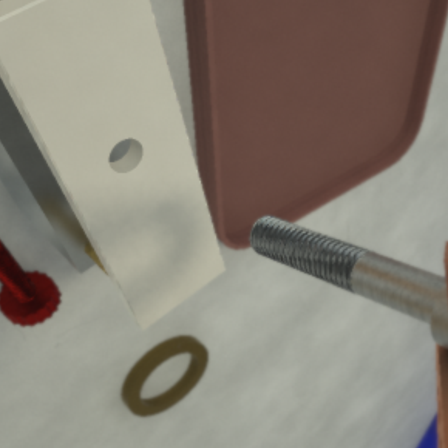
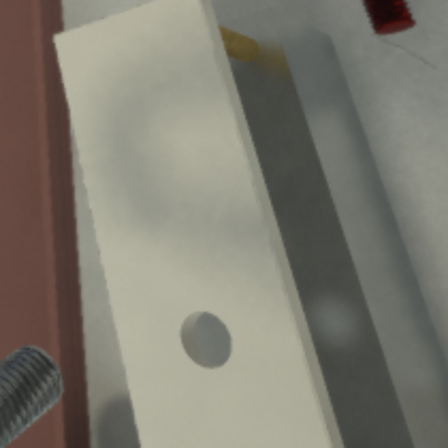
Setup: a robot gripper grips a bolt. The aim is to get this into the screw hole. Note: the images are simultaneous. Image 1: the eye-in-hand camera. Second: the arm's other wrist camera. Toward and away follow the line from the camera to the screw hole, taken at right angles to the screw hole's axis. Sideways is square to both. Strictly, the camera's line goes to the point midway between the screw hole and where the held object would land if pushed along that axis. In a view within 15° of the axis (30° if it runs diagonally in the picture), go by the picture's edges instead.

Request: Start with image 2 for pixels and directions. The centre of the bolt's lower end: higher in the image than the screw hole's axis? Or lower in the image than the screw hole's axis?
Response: lower

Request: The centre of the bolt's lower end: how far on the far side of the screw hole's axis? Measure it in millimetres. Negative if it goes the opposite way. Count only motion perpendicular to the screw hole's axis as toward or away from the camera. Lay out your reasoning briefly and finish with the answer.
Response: Image 2: tip at [38, 373], screw hole at [205, 339]
Image 1: tip at [264, 234], screw hole at [126, 156]
Let g be the gap along the axis, d the offset away from image 2's camera, and s the offset downward in image 2
s ≈ 1.3 mm
In image 2 it looks 21.9 mm out along the axis: 0.43 g + 0.9 d - 0.01 s = 21.9
In image 1 it looks 27.7 mm out along the axis: 0.7 g + 0.23 d - 0.67 s = 27.7
Solving: g = 38.9 mm, d = 5.7 mm
Answer: 5.7
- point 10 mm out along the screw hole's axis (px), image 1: [153, 180]
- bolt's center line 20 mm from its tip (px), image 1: [339, 263]
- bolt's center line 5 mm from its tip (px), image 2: [17, 390]
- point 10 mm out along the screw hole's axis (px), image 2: [176, 343]
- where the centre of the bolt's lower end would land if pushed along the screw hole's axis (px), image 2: [173, 353]
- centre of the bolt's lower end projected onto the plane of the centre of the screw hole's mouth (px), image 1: [147, 136]

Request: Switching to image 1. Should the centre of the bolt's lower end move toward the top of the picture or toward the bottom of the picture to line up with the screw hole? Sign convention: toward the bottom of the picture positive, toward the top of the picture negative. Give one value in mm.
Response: 6.0

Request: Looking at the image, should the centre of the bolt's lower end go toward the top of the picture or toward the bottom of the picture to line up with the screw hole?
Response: down
